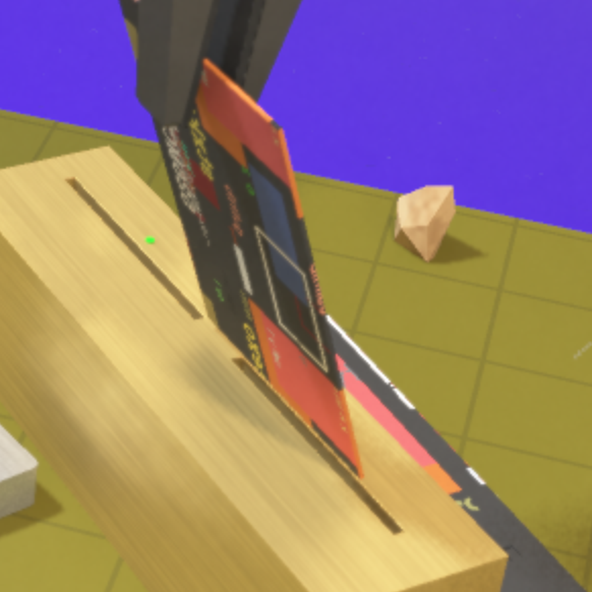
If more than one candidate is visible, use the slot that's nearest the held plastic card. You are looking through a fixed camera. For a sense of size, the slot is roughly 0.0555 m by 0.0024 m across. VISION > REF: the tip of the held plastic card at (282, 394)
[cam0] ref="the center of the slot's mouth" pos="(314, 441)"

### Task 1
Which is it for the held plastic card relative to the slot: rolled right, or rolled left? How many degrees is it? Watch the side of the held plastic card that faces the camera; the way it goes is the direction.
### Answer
0°
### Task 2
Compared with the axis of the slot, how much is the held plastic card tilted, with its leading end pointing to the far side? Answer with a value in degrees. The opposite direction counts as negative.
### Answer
+13
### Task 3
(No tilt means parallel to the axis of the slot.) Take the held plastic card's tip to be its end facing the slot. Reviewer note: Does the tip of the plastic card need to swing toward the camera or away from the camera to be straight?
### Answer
The tip needs to swing 13° toward the camera.
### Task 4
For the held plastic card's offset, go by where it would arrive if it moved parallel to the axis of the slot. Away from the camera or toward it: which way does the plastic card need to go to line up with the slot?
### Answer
toward
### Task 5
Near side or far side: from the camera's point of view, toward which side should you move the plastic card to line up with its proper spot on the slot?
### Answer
Near side
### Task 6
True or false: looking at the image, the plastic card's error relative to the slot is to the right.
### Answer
False
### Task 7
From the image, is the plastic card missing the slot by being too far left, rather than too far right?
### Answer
Yes
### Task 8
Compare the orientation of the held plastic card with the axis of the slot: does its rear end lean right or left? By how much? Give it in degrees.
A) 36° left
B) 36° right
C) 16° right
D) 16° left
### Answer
D
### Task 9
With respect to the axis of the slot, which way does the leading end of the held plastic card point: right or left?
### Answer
Right
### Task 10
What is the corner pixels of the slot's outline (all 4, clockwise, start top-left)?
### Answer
(232, 359), (242, 356), (404, 530), (393, 533)
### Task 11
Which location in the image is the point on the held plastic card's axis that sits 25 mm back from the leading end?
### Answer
(259, 303)
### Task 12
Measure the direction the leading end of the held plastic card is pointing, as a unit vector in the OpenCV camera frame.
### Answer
[0.26, 0.71, 0.66]
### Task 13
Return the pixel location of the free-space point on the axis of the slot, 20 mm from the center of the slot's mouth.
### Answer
(329, 355)
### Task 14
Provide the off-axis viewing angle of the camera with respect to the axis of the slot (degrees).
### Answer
52°
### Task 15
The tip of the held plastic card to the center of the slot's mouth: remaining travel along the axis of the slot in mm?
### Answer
2 mm
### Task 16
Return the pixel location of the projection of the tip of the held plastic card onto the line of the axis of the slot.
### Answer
(316, 431)
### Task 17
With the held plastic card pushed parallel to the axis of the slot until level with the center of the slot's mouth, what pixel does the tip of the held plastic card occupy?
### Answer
(281, 404)
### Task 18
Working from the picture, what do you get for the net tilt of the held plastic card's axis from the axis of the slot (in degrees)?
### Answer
20°
